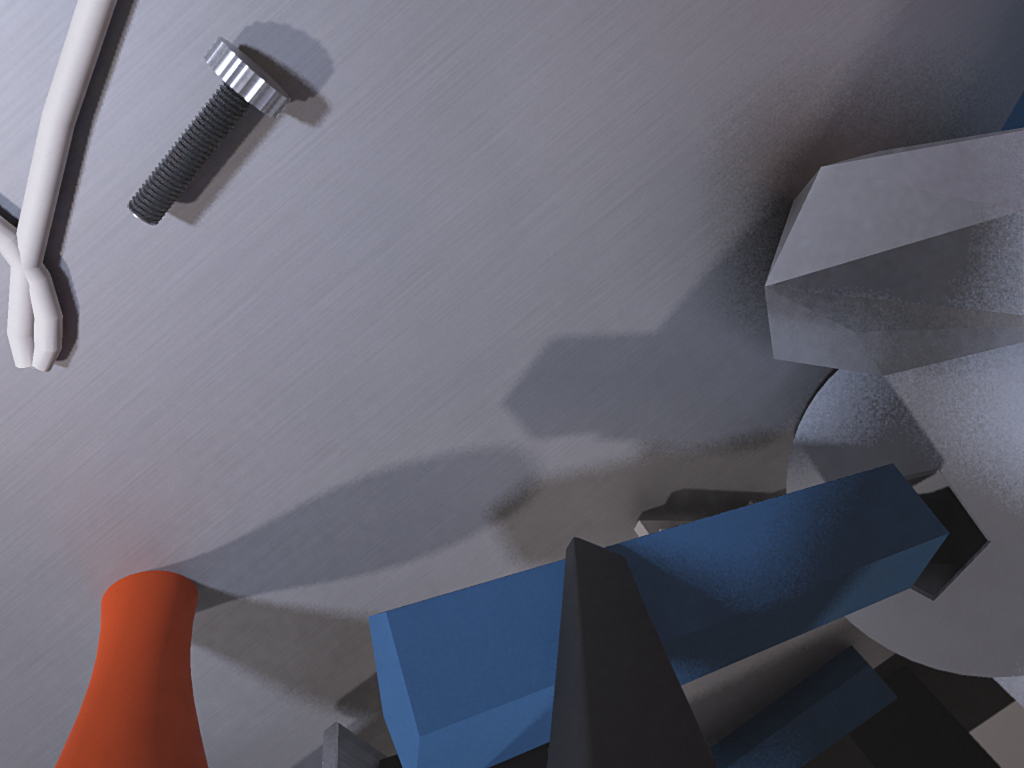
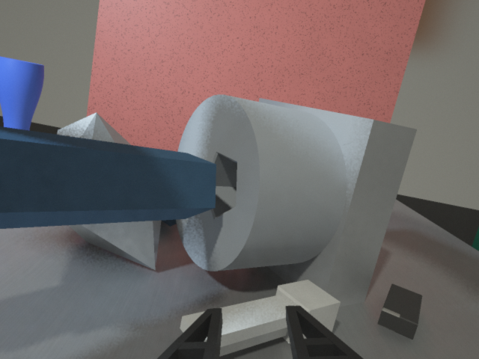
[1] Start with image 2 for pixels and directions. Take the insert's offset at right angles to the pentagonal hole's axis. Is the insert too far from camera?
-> Yes
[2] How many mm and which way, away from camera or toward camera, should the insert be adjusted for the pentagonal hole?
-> 0.8 mm toward the camera.
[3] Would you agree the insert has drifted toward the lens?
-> No
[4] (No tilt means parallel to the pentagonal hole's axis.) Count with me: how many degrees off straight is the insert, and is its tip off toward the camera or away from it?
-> 19 degrees, away from the camera.
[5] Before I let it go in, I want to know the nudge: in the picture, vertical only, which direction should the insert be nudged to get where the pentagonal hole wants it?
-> Up
